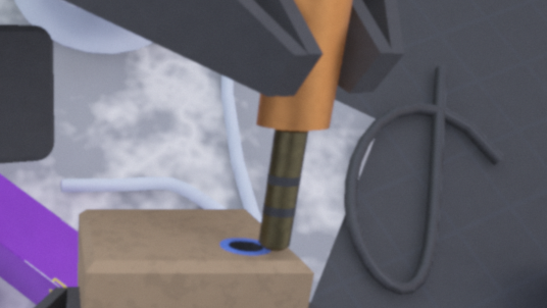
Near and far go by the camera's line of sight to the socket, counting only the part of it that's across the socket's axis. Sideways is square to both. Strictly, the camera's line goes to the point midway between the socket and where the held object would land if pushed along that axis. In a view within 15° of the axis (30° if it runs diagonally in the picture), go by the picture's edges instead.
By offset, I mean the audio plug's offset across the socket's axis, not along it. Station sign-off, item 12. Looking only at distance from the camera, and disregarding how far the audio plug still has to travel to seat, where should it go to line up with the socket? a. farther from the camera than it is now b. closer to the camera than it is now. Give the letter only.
a

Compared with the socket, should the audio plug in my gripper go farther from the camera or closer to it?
It should go farther from the camera.

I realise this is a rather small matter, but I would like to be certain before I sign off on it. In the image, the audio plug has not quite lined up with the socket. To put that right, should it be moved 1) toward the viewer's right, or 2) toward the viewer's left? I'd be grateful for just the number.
2

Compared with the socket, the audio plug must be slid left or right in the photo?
Left
